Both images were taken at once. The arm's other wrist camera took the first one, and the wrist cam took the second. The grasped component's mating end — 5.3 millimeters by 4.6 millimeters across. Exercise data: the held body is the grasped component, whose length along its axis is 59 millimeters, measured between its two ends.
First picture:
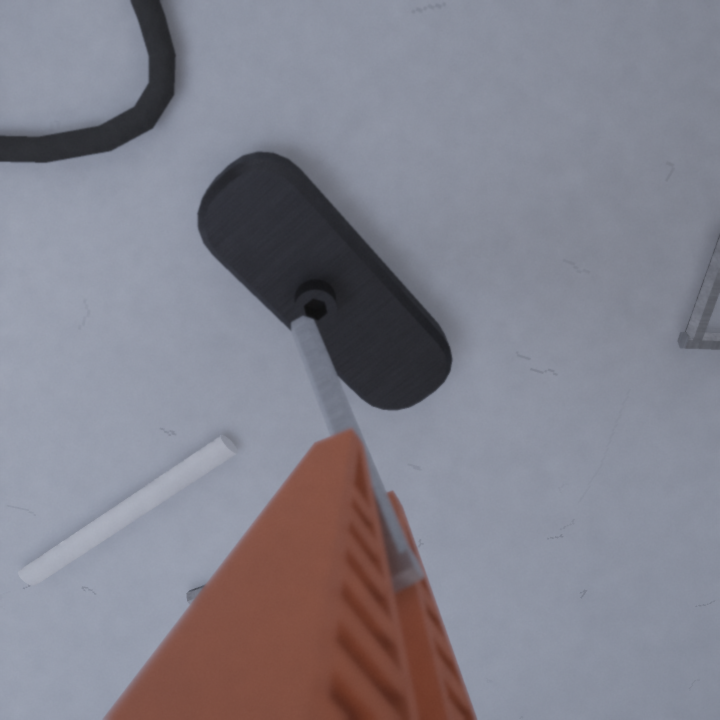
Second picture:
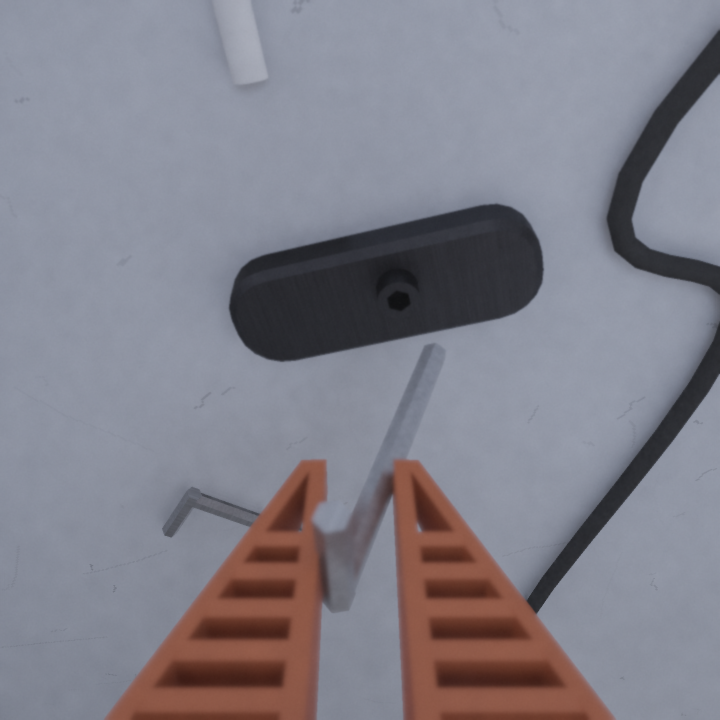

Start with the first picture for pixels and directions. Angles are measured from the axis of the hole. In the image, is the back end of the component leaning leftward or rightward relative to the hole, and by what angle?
Rightward, 15°
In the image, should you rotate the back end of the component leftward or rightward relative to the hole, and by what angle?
Leftward, 15°
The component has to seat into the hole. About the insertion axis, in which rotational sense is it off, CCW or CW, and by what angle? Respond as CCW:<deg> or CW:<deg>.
CW:14
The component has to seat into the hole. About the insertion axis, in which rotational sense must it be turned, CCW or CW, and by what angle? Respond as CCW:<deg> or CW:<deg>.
CCW:14
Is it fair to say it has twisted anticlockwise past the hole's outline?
No
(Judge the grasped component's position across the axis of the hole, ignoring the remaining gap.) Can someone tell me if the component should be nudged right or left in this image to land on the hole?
It should be nudged right.
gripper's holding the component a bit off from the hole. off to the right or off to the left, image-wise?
to the left
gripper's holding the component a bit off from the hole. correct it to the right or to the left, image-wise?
to the right
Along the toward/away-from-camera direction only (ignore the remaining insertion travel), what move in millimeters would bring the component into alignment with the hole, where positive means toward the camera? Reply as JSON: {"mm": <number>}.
{"mm": -5.6}
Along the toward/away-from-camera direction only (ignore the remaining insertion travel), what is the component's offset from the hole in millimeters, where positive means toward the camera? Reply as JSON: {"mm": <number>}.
{"mm": 5.6}
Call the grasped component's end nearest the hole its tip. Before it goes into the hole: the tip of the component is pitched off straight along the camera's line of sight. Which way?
Toward the lens
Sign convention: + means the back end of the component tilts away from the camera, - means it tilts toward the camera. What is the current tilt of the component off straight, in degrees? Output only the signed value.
+16
